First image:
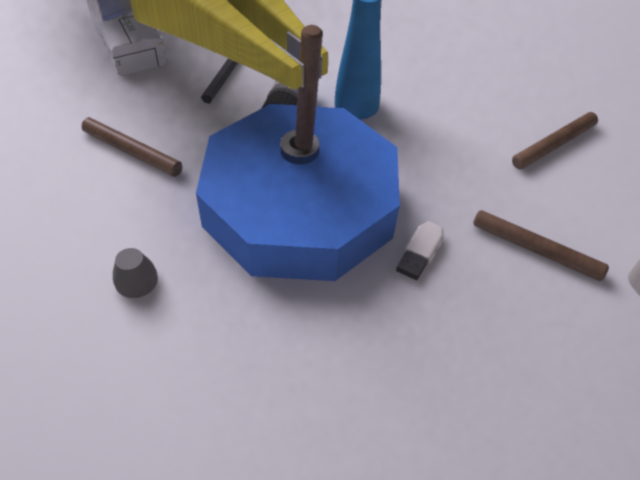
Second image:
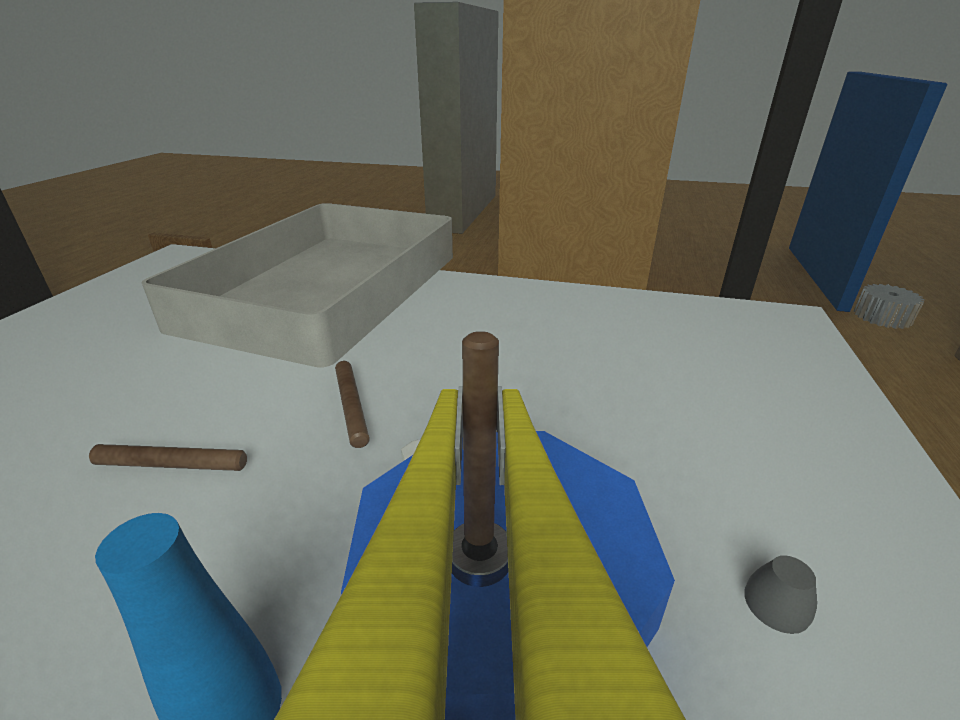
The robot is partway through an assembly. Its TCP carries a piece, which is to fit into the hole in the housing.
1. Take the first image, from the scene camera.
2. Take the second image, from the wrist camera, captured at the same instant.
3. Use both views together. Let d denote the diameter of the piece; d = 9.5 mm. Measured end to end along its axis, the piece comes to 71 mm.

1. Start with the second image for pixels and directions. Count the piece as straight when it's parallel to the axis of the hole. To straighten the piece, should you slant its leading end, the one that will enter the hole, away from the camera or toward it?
away

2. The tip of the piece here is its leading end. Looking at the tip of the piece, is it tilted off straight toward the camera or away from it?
Toward

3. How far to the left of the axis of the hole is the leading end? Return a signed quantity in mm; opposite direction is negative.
0.2

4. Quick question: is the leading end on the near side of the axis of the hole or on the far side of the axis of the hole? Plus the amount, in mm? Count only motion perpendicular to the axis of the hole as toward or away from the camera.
far side, 3.0 mm
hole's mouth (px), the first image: [299, 142]
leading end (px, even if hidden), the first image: [303, 144]
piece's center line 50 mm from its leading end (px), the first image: [309, 68]
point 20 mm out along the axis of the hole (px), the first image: [300, 112]
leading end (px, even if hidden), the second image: [479, 536]
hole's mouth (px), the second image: [479, 545]
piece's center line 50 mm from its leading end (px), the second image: [480, 405]
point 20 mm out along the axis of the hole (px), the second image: [479, 500]
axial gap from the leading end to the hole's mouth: 0.4 mm
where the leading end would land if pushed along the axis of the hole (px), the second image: [479, 537]
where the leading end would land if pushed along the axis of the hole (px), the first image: [303, 145]
